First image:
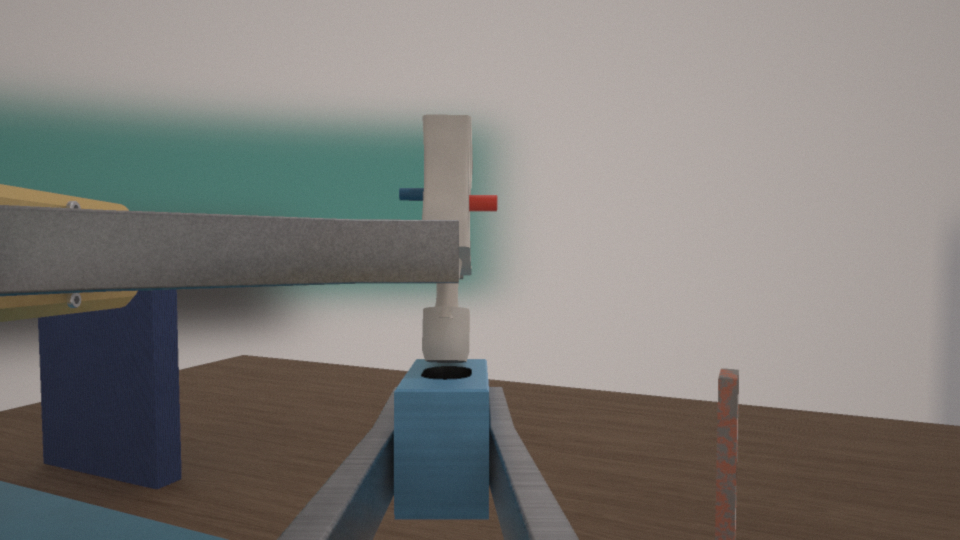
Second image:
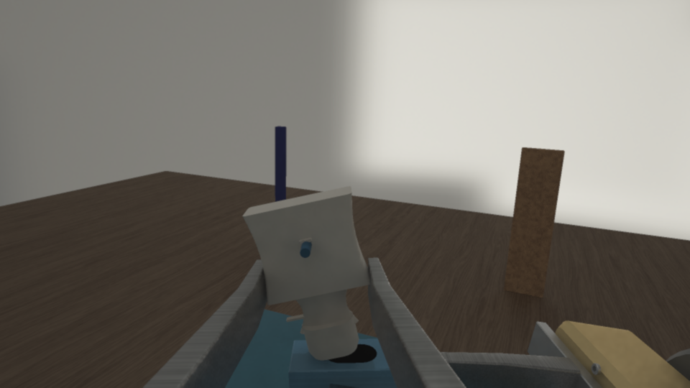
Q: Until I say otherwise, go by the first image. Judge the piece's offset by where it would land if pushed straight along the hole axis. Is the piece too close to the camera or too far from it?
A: Too far
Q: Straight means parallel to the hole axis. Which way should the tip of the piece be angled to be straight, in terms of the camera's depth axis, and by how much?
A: Away from the camera, 11°
